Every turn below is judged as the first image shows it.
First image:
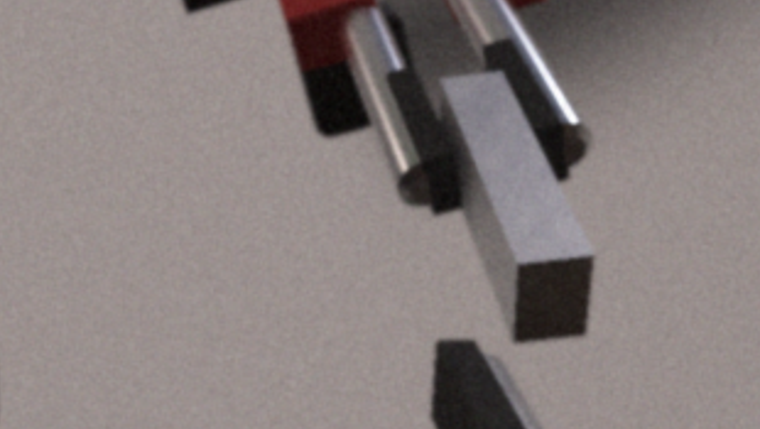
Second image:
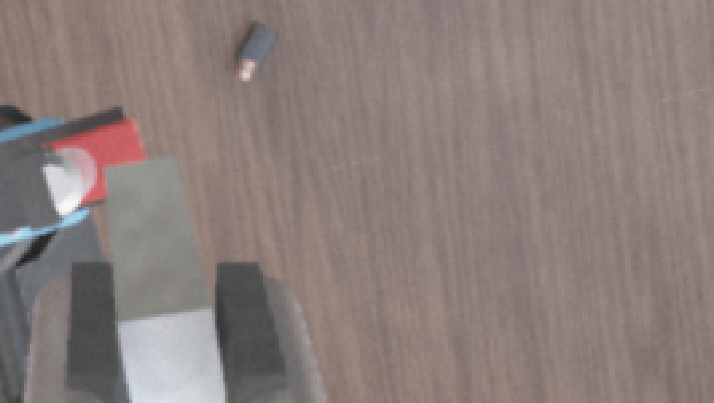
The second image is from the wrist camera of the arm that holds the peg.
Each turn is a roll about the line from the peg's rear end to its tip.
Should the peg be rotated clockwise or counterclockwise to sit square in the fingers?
counterclockwise
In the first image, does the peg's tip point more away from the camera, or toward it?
toward
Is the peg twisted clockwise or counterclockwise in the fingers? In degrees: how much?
clockwise, 10°
